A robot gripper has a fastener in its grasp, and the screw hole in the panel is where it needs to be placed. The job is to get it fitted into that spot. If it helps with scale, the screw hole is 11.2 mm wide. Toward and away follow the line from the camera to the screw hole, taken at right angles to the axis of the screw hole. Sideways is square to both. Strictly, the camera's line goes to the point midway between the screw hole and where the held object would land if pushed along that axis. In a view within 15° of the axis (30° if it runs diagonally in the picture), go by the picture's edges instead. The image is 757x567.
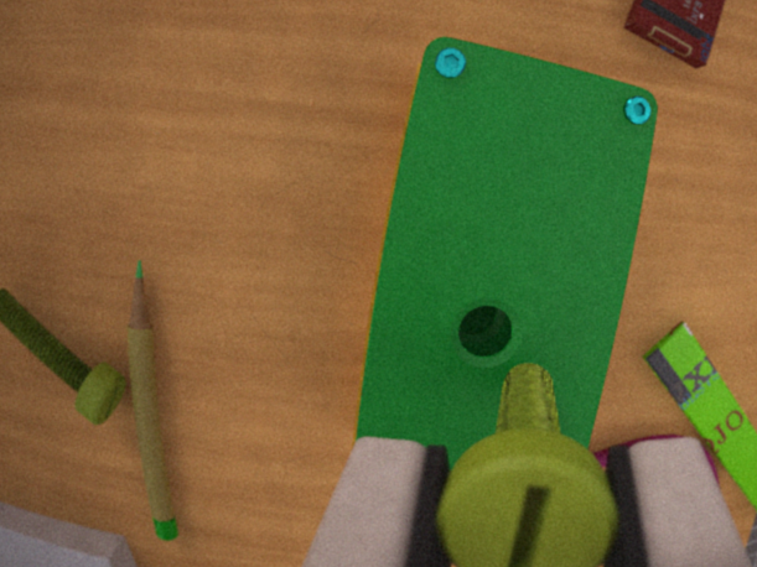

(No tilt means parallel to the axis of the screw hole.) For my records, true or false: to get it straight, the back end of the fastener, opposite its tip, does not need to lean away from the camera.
False

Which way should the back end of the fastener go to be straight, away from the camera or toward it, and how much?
Away from the camera, 11 degrees.

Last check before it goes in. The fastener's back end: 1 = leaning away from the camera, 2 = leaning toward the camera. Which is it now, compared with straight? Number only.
2

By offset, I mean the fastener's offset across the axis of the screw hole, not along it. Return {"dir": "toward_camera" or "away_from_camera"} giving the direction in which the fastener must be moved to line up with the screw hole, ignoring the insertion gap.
{"dir": "toward_camera"}

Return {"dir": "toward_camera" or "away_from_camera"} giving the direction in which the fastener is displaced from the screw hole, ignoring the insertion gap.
{"dir": "away_from_camera"}

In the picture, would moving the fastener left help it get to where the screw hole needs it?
Yes

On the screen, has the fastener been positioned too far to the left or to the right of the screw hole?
It has been positioned too far to the right.

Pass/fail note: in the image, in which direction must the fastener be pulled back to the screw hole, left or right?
Left

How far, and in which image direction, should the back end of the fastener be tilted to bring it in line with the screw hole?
10° to the right

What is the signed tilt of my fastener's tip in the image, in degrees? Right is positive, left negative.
10°
